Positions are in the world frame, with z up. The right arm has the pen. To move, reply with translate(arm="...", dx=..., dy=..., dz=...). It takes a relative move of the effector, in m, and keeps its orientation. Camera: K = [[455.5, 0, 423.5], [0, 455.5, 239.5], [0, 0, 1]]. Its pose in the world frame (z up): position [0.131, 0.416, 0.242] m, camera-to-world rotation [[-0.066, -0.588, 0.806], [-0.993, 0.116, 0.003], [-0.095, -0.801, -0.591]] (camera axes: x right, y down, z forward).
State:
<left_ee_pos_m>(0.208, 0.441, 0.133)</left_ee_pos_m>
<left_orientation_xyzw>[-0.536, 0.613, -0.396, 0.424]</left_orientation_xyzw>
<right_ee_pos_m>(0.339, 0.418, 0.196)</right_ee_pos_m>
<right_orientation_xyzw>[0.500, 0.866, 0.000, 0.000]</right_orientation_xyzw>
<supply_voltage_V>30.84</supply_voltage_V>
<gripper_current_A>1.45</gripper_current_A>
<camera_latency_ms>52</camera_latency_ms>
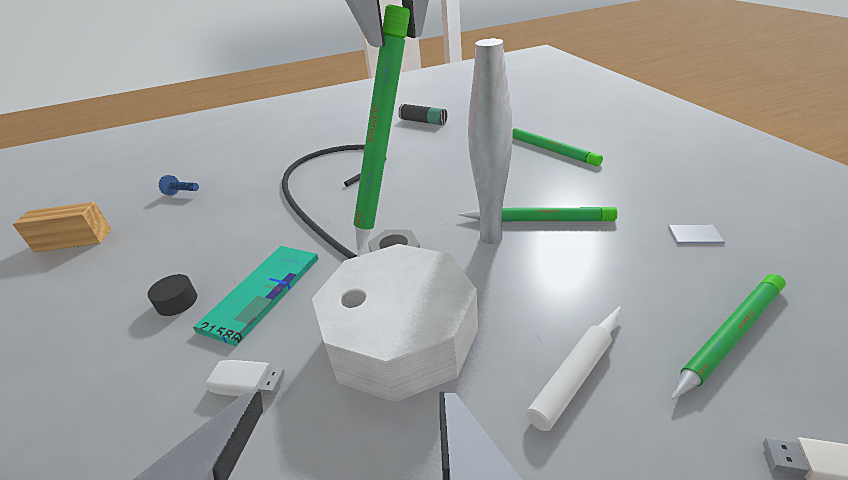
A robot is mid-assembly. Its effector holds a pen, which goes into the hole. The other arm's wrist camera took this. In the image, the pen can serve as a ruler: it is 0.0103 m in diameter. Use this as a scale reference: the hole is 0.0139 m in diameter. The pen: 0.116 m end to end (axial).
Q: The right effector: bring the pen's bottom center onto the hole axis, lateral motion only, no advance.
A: translate(arm="right", dx=0.000, dy=0.008, dz=0.000)

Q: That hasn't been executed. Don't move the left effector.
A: translate(arm="left", dx=0.000, dy=0.000, dz=0.000)
